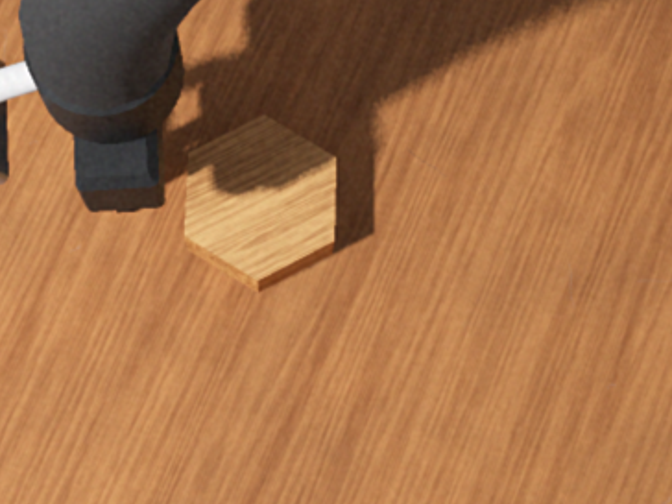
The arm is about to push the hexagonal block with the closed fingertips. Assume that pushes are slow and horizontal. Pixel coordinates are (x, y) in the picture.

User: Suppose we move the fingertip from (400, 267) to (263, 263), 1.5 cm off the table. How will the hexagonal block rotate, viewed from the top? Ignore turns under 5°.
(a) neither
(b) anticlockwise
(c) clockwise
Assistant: c
